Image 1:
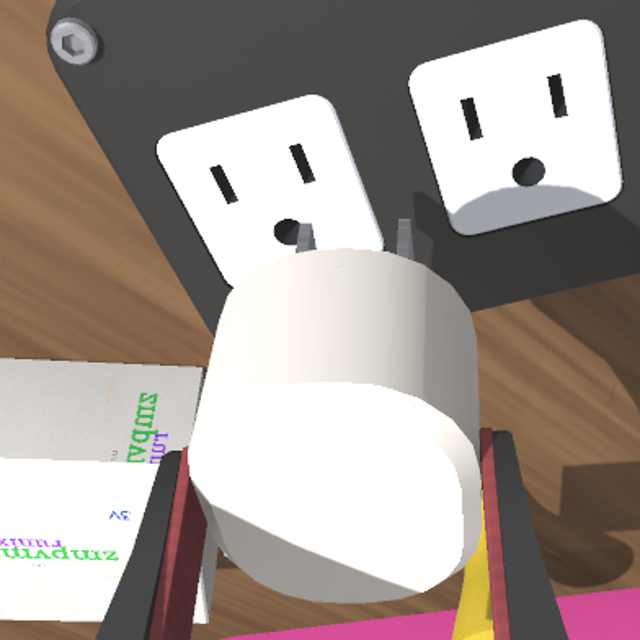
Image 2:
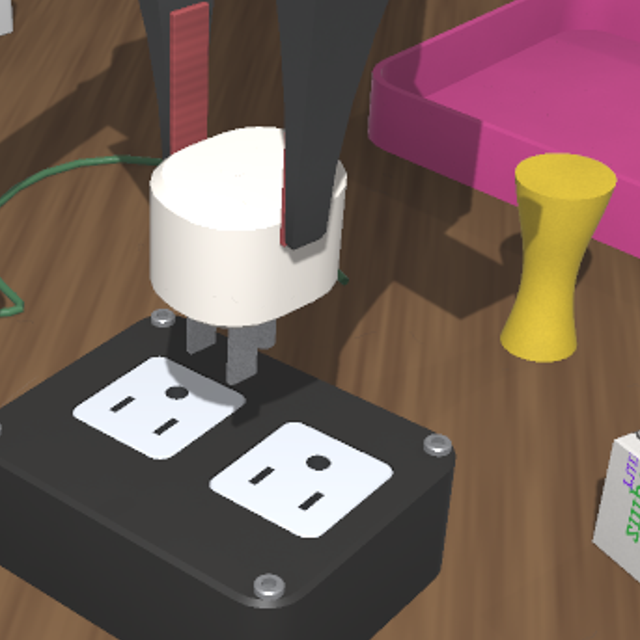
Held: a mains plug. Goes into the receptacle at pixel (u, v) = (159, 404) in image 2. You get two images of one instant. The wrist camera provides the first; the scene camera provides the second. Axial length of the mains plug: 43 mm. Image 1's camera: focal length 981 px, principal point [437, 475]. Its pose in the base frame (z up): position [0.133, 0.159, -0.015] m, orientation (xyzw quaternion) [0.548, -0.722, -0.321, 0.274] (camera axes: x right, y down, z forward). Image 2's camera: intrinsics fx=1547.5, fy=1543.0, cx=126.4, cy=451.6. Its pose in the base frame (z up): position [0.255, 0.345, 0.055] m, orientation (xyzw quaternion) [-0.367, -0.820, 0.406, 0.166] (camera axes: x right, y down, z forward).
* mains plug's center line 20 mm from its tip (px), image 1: [352, 373]
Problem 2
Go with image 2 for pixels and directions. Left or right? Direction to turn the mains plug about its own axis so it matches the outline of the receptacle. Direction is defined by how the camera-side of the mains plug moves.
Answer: right
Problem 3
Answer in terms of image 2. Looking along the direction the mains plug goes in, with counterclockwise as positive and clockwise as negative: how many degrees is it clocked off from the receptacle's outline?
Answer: -12°
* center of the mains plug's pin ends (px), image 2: [240, 354]
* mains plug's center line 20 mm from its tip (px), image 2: [244, 271]
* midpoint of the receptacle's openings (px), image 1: [521, 138]
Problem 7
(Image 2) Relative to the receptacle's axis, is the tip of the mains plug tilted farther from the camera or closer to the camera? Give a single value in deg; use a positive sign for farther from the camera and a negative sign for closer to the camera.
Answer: 3
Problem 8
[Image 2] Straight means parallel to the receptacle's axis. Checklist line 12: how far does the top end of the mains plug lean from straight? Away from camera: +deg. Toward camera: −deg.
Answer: -3°
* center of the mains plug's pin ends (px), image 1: [362, 271]
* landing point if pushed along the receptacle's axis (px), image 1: [363, 167]
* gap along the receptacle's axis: 25.0 mm
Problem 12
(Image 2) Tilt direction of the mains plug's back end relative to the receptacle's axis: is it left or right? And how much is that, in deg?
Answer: 1° right
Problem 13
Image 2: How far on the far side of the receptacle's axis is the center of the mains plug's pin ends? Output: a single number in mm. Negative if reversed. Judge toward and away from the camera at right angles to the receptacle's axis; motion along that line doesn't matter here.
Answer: -16.9
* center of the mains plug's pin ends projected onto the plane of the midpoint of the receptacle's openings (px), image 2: [238, 452]
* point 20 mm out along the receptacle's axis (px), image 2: [158, 328]
